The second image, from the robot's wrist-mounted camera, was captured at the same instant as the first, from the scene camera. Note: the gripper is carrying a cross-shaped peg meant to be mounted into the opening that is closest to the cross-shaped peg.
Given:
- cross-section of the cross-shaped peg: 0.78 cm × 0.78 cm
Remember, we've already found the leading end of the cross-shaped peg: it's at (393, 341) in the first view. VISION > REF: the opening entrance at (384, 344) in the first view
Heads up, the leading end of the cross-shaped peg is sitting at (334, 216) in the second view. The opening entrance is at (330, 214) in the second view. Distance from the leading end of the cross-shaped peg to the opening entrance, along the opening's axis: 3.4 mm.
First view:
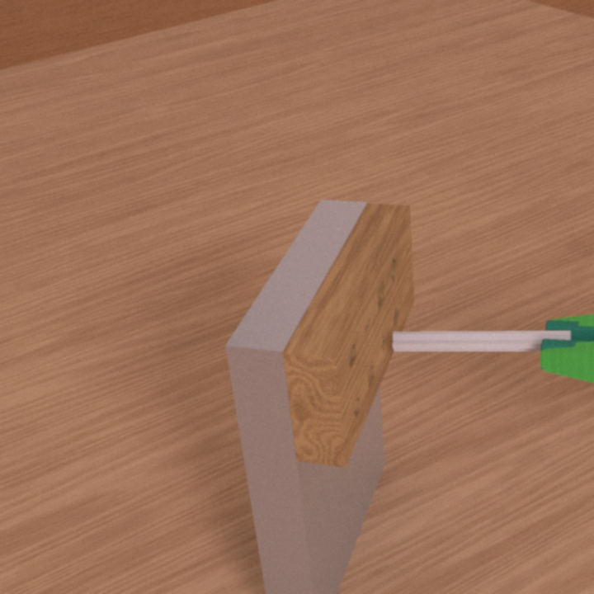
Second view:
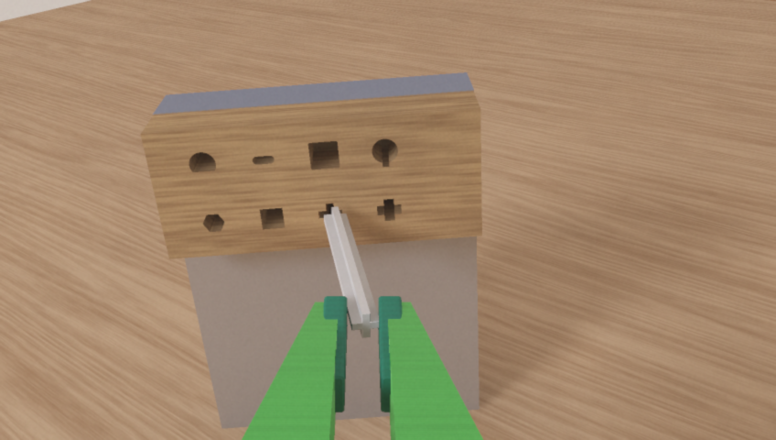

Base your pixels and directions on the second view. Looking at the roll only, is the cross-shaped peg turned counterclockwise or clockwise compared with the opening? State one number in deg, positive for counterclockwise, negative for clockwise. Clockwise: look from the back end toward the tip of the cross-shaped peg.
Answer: -4.8

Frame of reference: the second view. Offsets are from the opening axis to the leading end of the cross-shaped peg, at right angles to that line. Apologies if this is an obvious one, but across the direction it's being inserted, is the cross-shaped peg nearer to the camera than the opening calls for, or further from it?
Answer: nearer

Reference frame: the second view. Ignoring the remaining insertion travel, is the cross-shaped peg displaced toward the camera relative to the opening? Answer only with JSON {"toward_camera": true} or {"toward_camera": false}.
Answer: {"toward_camera": true}

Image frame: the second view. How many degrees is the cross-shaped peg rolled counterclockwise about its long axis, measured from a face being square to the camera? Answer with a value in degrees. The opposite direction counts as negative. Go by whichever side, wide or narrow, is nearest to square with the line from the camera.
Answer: -13.4

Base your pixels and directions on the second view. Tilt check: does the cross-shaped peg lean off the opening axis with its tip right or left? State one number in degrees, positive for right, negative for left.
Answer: -8.6

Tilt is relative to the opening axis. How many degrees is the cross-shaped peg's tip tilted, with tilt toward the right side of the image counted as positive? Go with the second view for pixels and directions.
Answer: -8.6°

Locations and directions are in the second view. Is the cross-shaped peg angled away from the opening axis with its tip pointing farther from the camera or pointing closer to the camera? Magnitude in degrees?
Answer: farther, 2.3°

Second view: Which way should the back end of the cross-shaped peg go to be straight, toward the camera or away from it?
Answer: Away from the camera, by 2.3°.

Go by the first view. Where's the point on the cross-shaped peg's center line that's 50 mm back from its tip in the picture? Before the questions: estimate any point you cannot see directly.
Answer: (522, 341)

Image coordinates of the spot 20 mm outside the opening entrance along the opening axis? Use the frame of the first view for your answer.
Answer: (433, 349)

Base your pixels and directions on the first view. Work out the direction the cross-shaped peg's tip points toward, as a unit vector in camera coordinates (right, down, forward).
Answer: [-0.98, 0.01, 0.19]

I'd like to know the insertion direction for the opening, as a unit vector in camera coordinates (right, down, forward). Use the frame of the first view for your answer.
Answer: [-0.95, -0.08, 0.31]

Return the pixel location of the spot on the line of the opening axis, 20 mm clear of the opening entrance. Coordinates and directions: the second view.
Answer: (328, 242)

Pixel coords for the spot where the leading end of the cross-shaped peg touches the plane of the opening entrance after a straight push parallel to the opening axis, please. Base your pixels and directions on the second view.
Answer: (335, 212)

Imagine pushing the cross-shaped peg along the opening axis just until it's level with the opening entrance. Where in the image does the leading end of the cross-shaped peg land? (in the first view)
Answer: (384, 340)
